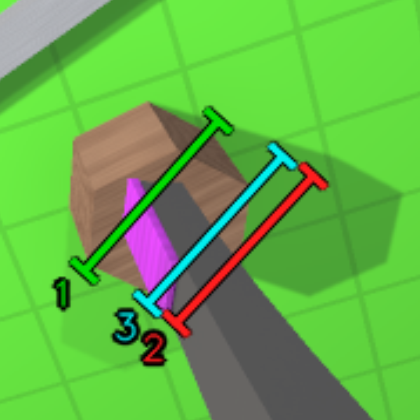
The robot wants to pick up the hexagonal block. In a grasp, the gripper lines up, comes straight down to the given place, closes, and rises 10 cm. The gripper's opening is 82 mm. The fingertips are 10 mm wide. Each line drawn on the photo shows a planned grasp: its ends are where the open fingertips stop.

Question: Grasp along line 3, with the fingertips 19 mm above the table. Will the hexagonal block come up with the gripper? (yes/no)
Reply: no
